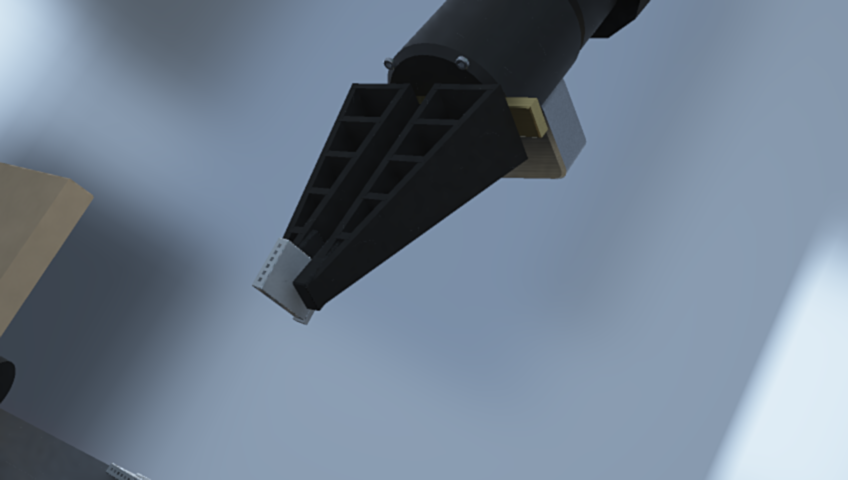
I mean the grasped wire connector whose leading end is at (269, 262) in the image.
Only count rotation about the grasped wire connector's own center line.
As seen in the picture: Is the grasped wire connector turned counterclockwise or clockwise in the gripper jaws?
Clockwise
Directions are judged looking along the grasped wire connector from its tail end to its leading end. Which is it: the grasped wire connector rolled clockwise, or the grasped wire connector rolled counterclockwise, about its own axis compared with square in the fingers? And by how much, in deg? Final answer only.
7° counterclockwise
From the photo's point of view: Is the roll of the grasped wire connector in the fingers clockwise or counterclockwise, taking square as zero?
Clockwise
